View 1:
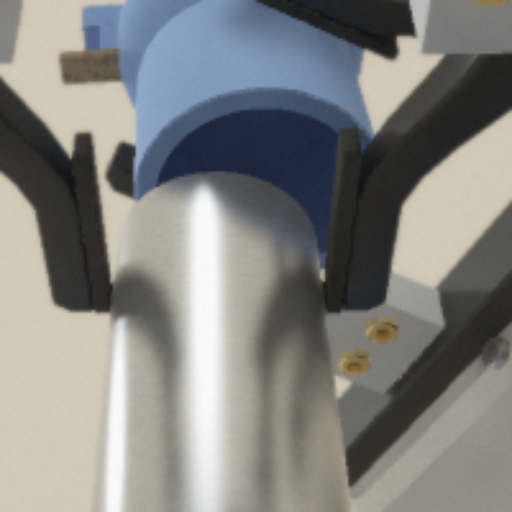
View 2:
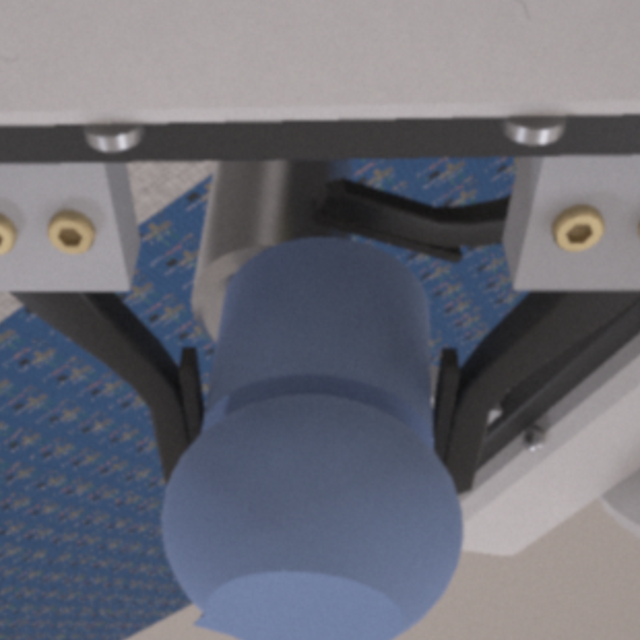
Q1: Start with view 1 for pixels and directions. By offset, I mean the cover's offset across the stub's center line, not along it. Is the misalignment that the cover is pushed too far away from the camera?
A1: No

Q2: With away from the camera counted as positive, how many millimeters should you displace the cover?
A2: 6.2 mm

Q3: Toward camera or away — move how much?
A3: 6.2 mm away from the camera.

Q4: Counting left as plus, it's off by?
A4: -5.3 mm

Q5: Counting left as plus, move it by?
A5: 5.3 mm

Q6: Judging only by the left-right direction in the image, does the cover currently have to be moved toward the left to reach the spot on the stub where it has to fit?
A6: Yes

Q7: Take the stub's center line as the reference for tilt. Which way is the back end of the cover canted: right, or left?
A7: It's canted left.
